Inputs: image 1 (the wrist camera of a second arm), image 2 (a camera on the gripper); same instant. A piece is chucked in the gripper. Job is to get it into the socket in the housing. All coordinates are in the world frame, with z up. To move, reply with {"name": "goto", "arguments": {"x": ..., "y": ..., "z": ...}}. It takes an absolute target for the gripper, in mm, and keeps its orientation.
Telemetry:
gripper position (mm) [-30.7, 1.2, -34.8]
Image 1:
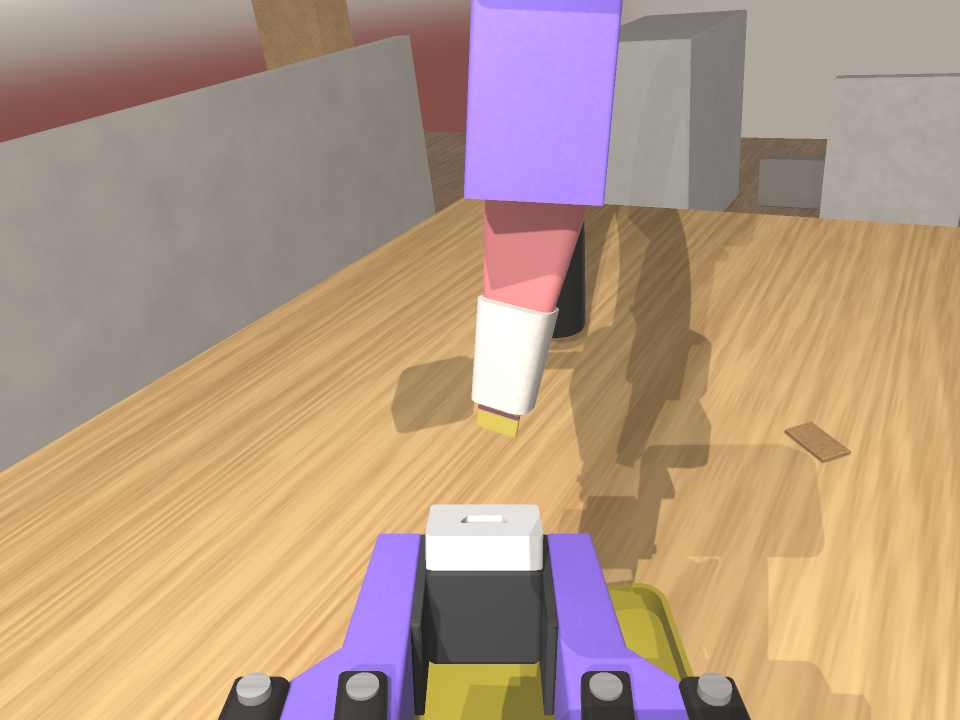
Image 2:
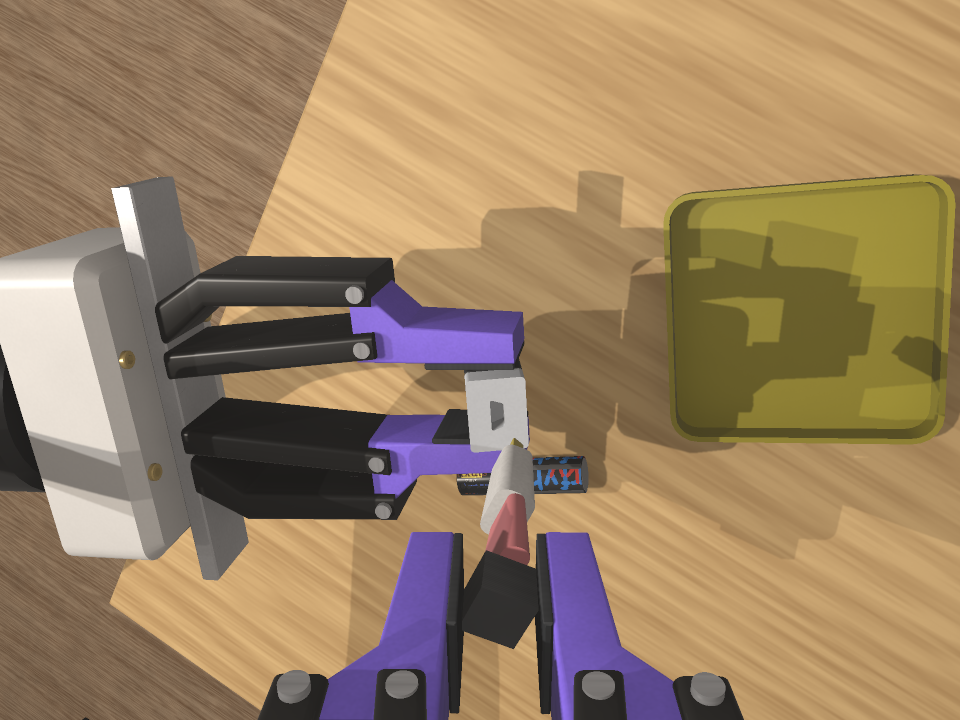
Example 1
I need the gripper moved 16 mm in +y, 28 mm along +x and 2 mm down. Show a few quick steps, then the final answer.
Now at [-30.7, 1.2, -34.8]
Move by [28.0, 16.0, -2.0]
x: -30.7 + 28.0 = -2.7
y: 1.2 + 16.0 = 17.2
z: -34.8 - 2.0 = -36.8
=> {"name": "goto", "arguments": {"x": -2.7, "y": 17.2, "z": -36.8}}
